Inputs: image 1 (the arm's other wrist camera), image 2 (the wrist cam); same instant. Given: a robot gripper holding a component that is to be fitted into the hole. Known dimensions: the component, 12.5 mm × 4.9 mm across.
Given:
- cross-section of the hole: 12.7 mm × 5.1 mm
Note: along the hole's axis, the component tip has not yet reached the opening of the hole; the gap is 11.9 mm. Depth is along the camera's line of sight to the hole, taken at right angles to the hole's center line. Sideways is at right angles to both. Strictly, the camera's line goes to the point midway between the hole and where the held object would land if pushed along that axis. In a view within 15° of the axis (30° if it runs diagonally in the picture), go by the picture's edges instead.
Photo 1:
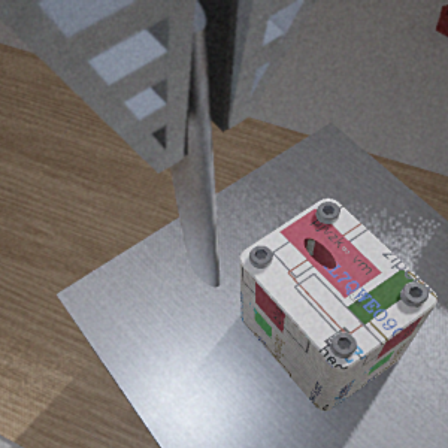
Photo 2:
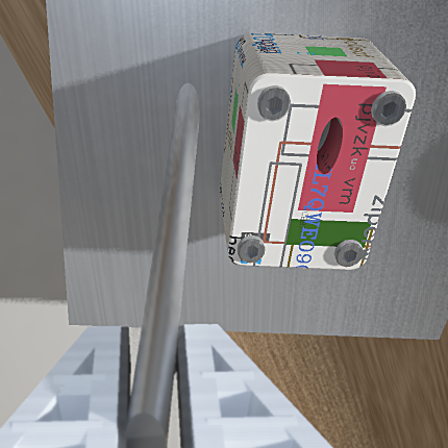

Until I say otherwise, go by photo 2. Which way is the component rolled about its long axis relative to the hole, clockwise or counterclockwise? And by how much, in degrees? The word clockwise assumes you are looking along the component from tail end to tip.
counterclockwise, 3°

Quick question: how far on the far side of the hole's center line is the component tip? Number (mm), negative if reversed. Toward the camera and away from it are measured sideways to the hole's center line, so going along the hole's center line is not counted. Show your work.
Photo 2: tip at (187, 115), hole at (329, 146)
Photo 1: tip at (203, 269), hole at (319, 253)
Let g be the gap along the axis, d the offset away from photo 2's camera, and s the offset to the right in photo 2
s ≈ -25.4 mm
In photo 2 it looks -19.7 mm out along the axis: 0.42 g + 0.89 d + 0.18 s = -19.7
In photo 1 it looks -8.6 mm out along the axis: 0.57 g - 0.21 d + 0.79 s = -8.6
Solving: g = 11.8 mm, d = -22.6 mm
So: -22.6

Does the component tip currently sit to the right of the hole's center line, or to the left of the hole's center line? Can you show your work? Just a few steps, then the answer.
Tip at (187, 115), hole at (329, 146)
Gap along the axis ≈ 11.9 mm
Pushed straight in, it lands at (186, 96)
Its miss has a component of 122.0 px left
Scale that way ≈ 4.81 px/mm
Offset = 122.0 / 4.81 = 25.4 mm
So: left

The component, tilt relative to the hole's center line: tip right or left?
right

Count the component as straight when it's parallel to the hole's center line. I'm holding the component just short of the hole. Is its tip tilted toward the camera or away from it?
Toward the camera.
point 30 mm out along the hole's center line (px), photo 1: (335, 178)
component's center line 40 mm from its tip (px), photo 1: (192, 182)
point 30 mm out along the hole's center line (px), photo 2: (360, 207)
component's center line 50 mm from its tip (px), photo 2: (166, 281)
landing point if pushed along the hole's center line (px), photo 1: (207, 292)
